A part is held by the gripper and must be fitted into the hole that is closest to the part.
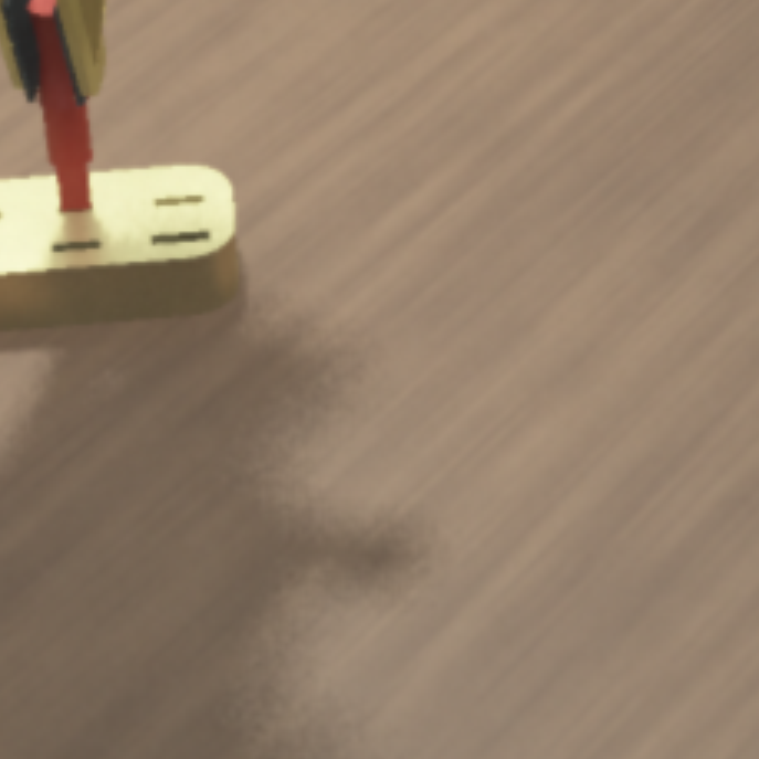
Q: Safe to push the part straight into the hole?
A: Yes. It's lined up and straight, so push it straight in.
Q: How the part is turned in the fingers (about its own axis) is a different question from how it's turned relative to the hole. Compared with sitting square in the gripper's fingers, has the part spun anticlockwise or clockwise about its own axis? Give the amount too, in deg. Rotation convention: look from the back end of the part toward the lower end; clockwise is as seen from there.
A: Unclear from this view: probably between 5 deg clockwise and 36 deg anticlockwise. A closer look or another angle would help.
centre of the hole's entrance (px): (75, 209)
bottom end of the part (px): (76, 208)
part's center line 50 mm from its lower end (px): (54, 18)
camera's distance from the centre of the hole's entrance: 69.8 cm
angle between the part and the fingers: 16 deg
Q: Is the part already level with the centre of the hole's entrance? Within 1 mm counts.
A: yes
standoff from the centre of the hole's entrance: 0.2 mm
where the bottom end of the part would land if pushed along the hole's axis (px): (76, 209)
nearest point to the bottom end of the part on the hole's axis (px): (75, 208)
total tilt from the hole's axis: 0 deg
